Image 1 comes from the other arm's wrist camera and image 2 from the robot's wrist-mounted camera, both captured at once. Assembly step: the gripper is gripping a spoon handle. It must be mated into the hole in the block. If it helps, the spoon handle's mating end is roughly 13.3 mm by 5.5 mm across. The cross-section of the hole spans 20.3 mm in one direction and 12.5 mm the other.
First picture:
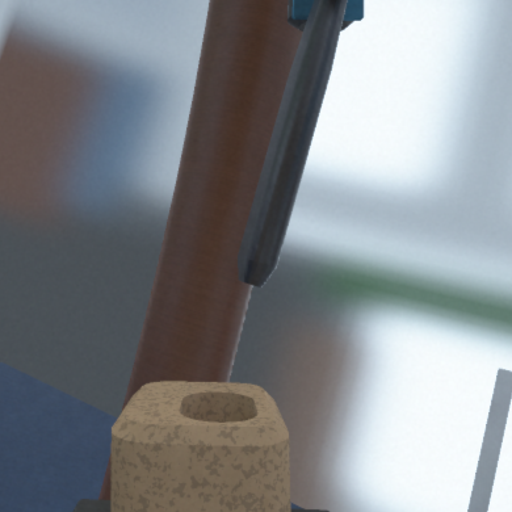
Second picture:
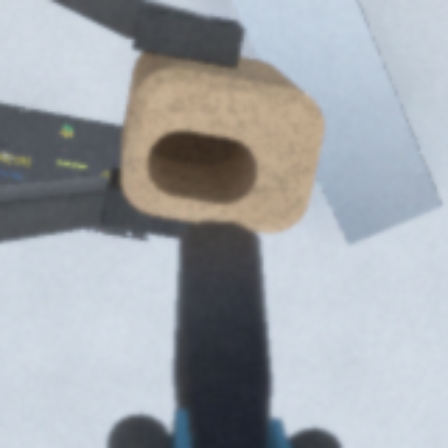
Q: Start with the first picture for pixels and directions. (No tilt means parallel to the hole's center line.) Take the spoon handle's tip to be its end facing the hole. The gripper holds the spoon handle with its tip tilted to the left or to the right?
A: The tip is tilted to the left.
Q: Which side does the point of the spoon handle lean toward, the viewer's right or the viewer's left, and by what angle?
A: The viewer's left, 16°
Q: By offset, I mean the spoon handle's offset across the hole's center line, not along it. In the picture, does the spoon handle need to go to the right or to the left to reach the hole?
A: It needs to go to the left.
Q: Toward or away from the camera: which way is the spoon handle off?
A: Away from the camera
